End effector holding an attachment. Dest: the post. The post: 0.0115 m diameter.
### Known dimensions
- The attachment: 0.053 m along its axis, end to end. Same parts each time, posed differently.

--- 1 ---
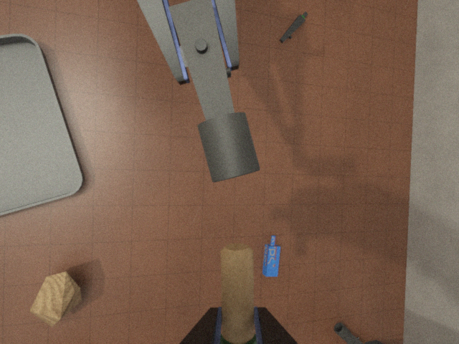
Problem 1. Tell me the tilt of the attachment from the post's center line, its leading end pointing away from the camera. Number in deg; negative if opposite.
-2
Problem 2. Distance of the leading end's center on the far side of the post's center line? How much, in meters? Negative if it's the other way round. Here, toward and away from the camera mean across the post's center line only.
-0.007
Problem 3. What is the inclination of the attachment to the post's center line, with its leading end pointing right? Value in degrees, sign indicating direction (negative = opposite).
14
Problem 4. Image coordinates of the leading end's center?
(236, 176)
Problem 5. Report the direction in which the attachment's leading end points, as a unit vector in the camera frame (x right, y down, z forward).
[0.26, 0.97, 0.01]

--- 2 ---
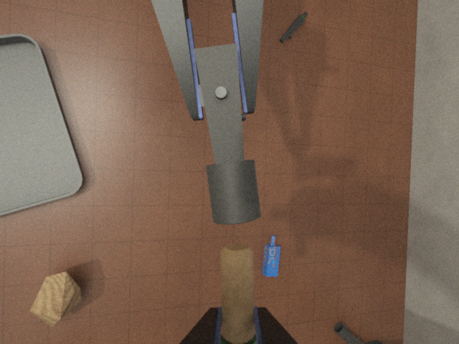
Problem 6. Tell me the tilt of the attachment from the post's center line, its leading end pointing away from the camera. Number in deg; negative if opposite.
0
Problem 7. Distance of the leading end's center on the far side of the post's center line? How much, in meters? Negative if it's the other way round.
-0.006
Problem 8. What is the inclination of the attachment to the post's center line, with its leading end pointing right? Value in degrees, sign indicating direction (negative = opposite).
6
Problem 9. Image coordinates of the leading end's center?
(237, 218)
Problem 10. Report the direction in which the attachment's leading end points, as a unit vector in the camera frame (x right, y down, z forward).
[0.12, 0.99, 0.05]

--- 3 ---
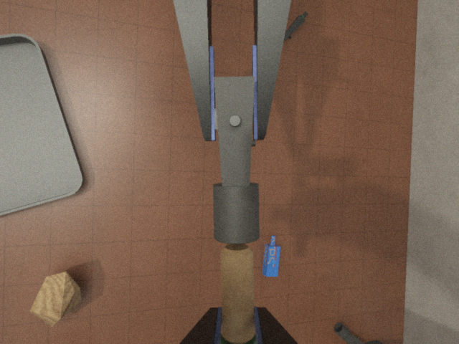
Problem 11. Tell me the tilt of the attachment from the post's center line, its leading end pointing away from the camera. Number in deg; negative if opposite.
0
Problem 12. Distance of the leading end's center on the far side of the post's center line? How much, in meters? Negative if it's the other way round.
0.000
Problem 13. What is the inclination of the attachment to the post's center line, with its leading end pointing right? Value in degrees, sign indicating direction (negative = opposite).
0
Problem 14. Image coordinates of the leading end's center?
(236, 237)
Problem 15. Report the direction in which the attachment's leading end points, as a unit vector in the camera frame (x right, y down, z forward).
[0.02, 1.00, 0.06]

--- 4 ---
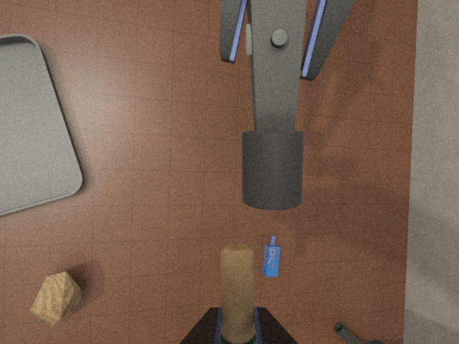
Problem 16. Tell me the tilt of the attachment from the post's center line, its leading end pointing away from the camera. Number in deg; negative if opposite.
7
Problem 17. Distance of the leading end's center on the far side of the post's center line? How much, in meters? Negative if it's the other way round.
-0.022
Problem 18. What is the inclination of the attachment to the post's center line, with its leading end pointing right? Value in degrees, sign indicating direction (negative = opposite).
-1
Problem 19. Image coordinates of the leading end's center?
(271, 201)
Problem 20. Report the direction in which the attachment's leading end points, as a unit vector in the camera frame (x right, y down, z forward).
[0.01, 0.98, 0.19]

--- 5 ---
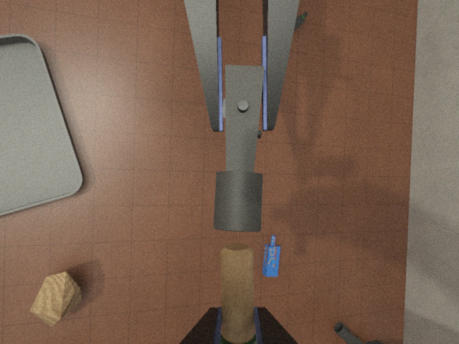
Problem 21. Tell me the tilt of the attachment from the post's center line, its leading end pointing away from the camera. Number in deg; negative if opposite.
-10
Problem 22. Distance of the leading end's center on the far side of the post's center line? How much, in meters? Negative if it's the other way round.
-0.005
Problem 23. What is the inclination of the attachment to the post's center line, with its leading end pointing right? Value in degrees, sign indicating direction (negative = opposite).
-4
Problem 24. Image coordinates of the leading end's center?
(237, 229)
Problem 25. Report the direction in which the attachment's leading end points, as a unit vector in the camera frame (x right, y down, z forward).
[-0.05, 0.99, -0.11]

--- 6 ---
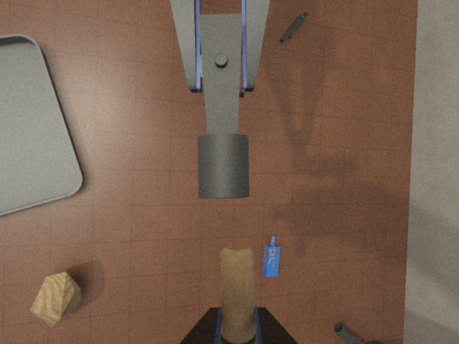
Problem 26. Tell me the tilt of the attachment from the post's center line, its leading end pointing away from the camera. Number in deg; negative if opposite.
-5
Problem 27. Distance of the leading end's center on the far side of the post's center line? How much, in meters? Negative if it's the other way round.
-0.011
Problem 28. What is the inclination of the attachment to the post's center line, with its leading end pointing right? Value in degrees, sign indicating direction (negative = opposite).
0
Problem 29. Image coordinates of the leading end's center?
(223, 197)
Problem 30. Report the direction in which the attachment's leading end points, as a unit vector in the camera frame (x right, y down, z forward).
[0.01, 1.00, -0.03]

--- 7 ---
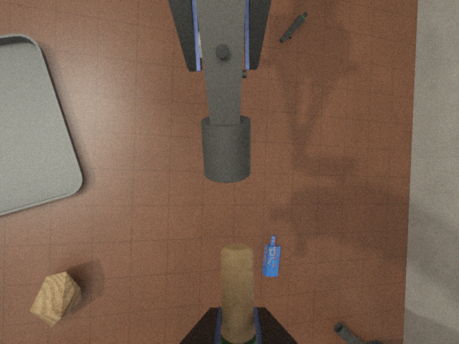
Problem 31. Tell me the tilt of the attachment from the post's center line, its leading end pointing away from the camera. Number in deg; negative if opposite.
20
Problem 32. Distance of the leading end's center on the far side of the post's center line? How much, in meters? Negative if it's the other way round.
0.000
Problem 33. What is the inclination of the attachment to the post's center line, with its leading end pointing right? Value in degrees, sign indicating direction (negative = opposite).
1
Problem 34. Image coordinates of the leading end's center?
(227, 173)
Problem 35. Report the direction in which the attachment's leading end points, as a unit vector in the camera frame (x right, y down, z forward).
[0.03, 0.92, 0.40]

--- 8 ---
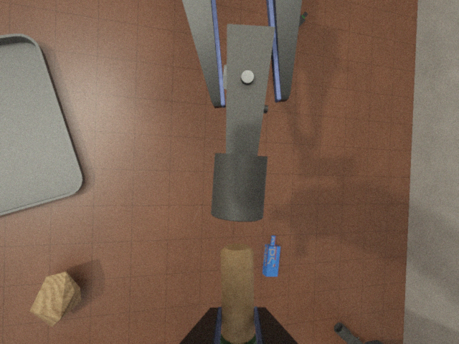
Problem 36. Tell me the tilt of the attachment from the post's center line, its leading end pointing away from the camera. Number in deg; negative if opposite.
0
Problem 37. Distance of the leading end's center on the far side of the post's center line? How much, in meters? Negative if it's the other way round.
-0.013
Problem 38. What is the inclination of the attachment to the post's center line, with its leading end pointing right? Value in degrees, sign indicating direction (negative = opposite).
-5
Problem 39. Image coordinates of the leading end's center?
(236, 215)
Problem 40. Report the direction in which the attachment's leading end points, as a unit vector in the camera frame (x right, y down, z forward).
[-0.07, 1.00, 0.07]
